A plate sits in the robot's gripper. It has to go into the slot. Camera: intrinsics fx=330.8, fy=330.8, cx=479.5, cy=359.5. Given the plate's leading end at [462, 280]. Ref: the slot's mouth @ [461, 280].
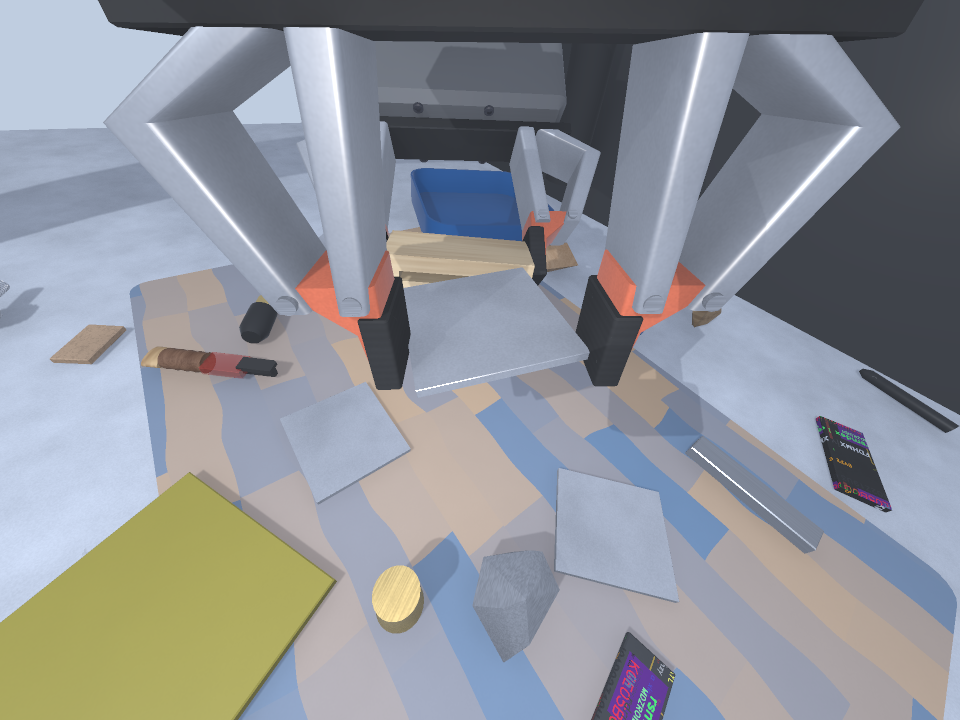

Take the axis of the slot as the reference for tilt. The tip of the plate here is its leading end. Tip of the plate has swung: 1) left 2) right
1
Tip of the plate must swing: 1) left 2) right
2
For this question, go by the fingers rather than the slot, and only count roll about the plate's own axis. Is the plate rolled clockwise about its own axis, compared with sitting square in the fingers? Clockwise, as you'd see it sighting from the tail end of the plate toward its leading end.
No
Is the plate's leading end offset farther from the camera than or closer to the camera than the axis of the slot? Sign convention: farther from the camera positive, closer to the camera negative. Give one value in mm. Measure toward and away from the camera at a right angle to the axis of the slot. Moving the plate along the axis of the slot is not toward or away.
-3.1
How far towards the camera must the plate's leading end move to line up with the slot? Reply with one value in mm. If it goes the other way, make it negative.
-3.1
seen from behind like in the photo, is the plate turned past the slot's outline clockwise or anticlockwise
anticlockwise
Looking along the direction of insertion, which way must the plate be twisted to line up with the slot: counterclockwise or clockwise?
clockwise
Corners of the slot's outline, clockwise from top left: [398, 270], [523, 280], [521, 289], [399, 280]
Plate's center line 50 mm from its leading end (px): [496, 352]
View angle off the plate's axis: 30°
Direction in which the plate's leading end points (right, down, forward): [-0.26, -0.64, 0.73]
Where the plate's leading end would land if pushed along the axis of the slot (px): [463, 274]
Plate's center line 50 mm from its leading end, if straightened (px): [461, 353]
